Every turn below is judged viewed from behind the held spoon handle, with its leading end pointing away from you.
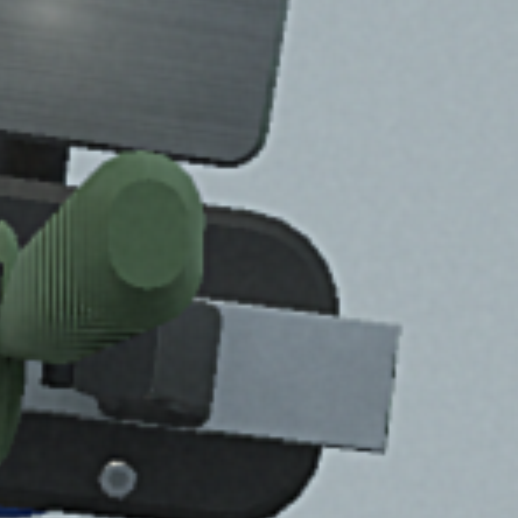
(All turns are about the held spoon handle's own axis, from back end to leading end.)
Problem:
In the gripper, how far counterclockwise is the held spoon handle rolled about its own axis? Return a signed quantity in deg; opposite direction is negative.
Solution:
-5.8
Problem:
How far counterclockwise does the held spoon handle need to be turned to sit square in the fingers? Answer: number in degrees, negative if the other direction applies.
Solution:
5.8
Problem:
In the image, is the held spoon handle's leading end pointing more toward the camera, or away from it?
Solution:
Toward
